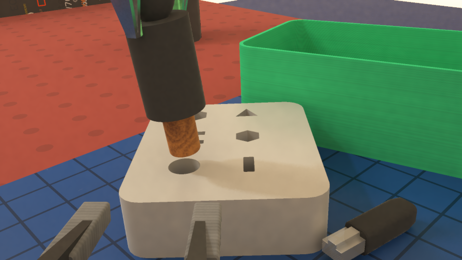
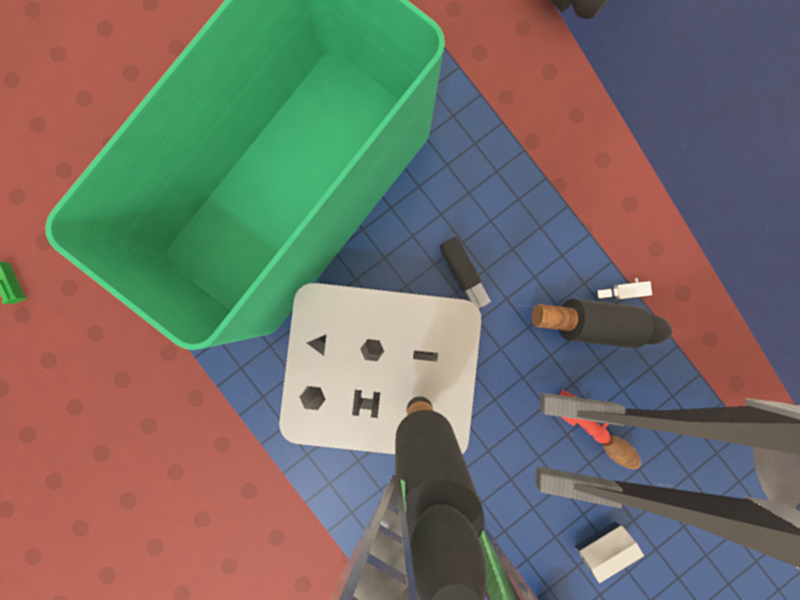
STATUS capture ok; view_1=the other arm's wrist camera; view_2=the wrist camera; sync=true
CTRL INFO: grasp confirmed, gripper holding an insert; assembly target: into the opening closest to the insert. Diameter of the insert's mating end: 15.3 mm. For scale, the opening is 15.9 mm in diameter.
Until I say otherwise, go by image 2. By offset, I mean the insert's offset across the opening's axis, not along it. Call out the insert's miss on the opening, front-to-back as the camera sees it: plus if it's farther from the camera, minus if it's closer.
-1.3 mm
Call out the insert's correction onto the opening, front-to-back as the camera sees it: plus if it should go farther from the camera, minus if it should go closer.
+1.3 mm
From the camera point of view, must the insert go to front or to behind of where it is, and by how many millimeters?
To behind, 1.3 mm
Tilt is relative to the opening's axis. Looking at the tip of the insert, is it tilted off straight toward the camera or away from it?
Toward
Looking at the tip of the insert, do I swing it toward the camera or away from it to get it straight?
Away
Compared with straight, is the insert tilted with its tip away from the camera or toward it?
It's tilted with its tip toward the camera.
